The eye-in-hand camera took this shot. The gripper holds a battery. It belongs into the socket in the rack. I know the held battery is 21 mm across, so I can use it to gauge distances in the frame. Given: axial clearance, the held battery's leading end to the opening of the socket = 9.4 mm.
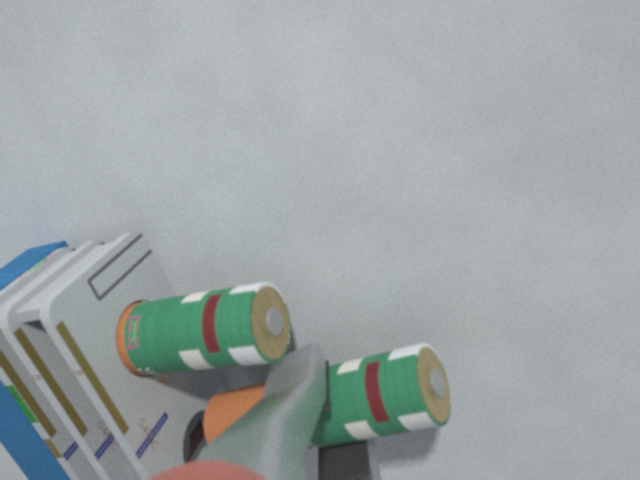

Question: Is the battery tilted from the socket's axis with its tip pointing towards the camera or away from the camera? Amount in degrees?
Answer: 6.5° away
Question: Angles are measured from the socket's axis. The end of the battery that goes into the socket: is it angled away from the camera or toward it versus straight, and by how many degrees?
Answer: Away from the camera, 6.5°
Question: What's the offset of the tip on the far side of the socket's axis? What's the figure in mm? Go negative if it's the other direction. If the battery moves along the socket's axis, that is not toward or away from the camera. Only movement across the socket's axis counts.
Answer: -2
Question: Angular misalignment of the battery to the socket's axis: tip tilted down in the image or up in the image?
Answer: down
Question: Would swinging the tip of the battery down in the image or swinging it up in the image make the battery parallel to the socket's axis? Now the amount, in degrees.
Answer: 6.6° up
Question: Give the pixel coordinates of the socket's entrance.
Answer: [205, 445]
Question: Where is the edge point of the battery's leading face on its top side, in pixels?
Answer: [224, 392]
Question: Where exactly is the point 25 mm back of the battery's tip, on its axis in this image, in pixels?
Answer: [291, 413]
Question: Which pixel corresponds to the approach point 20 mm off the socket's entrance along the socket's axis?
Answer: [259, 444]
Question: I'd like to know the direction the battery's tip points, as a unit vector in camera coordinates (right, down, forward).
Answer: [-0.83, 0.30, 0.47]
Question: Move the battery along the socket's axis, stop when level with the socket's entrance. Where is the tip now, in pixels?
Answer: [201, 427]
